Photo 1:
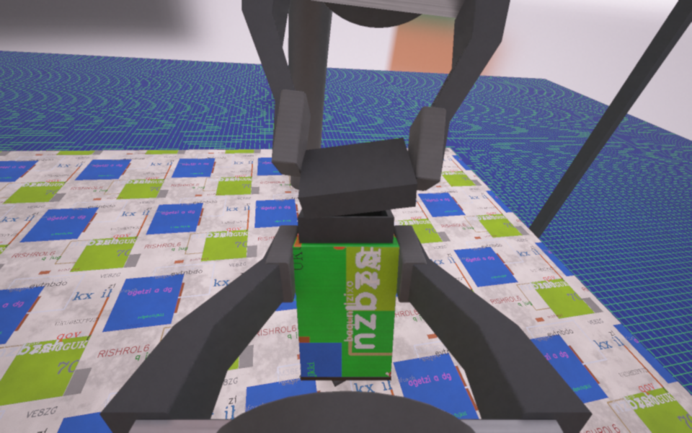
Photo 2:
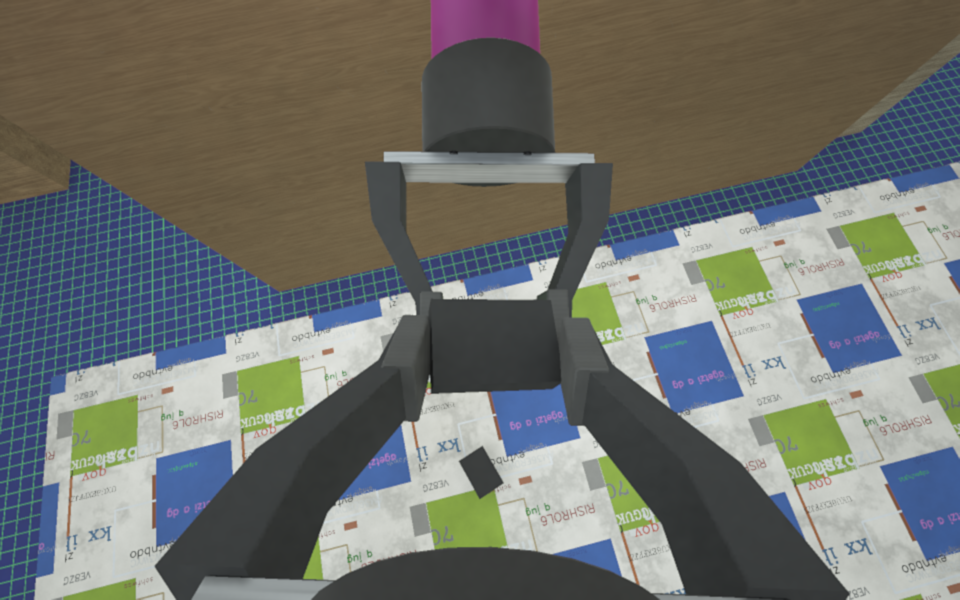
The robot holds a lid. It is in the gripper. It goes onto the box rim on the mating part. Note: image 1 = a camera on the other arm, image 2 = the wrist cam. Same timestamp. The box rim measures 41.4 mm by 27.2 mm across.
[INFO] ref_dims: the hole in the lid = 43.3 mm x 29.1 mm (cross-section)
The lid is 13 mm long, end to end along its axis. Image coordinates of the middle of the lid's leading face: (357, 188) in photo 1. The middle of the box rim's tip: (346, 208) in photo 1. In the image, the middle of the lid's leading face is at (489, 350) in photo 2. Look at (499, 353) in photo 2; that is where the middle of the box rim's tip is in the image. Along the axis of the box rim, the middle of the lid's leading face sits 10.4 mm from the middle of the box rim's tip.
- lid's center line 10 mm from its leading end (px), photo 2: (495, 342)
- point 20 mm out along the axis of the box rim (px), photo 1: (346, 165)
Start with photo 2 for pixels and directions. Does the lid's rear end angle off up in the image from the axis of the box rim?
yes
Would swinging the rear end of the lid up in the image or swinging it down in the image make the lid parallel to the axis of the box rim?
down
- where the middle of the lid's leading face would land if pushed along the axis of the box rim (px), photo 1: (357, 210)
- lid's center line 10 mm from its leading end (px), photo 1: (355, 170)
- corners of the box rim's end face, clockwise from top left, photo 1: (305, 200), (386, 200), (394, 217), (297, 217)
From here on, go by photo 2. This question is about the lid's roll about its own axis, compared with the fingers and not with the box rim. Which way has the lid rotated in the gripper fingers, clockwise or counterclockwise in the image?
Counterclockwise
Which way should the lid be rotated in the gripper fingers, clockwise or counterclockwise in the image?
Clockwise
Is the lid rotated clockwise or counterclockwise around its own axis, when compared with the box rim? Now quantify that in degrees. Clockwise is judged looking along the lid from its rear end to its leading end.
0 degrees
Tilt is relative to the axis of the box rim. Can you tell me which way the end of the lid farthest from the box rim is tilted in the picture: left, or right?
Right
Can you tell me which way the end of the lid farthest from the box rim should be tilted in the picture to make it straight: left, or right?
Left
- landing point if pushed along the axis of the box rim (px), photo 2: (486, 346)
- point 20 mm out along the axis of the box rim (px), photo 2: (506, 364)
